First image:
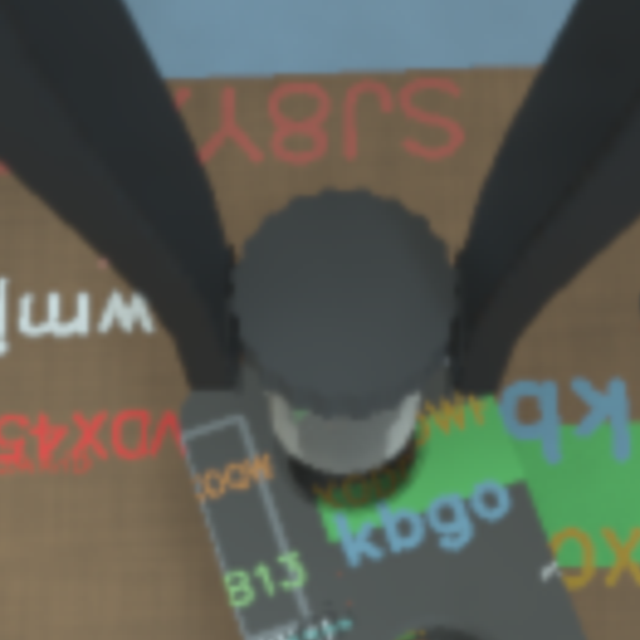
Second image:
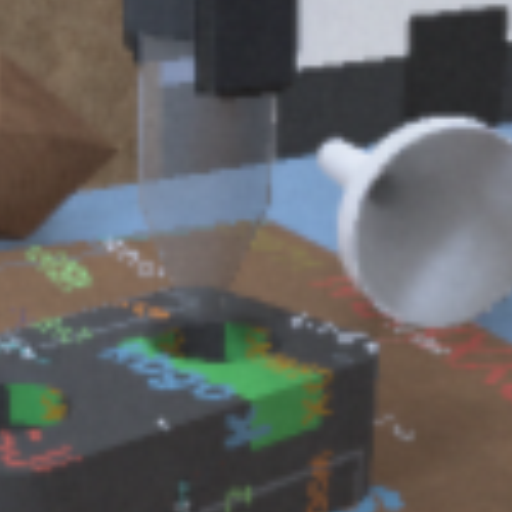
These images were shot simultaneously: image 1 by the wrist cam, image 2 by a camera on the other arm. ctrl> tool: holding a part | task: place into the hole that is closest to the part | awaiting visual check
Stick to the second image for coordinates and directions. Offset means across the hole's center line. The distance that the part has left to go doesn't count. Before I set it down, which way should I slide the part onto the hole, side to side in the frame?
Right
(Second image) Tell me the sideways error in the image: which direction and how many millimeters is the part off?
Left, 3.1 mm
